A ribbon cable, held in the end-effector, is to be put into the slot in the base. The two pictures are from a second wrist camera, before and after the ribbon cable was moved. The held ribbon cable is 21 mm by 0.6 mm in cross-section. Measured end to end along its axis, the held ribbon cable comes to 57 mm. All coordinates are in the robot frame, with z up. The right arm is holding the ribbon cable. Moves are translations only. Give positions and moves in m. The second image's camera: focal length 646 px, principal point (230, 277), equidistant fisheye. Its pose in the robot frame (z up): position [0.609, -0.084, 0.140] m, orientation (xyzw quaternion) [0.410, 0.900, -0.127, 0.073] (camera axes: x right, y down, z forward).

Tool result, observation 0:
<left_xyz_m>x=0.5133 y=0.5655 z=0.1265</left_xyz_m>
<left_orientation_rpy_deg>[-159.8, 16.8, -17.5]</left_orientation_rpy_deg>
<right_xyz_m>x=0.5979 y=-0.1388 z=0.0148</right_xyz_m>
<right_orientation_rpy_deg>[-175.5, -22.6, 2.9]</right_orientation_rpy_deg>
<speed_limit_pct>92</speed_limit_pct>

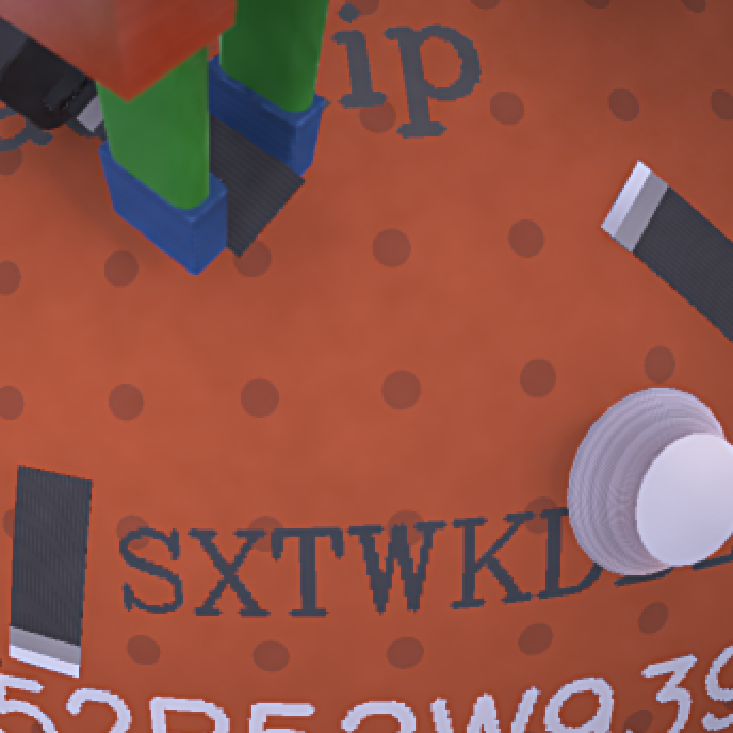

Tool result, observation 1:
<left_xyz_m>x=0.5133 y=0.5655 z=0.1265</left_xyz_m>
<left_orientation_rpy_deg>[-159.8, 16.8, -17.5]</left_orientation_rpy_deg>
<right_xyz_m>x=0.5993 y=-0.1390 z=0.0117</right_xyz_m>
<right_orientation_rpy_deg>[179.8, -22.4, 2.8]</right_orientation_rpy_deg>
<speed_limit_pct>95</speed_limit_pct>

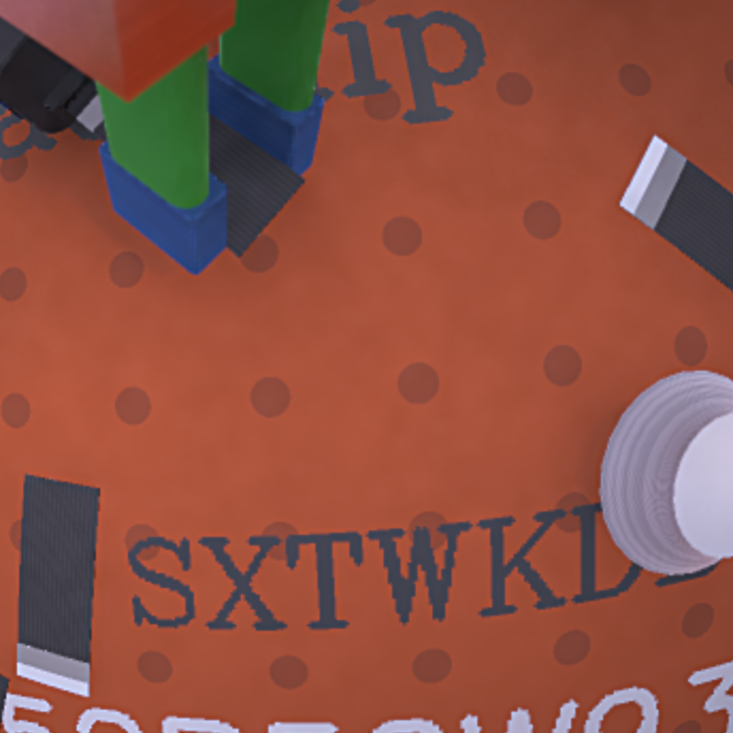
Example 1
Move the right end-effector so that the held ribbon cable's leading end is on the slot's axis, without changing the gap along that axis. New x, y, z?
x=0.5992 y=-0.1390 z=0.0115
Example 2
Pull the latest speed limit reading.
95%
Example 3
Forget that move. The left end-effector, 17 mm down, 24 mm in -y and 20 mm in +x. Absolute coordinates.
x=0.5333 y=0.5415 z=0.1095
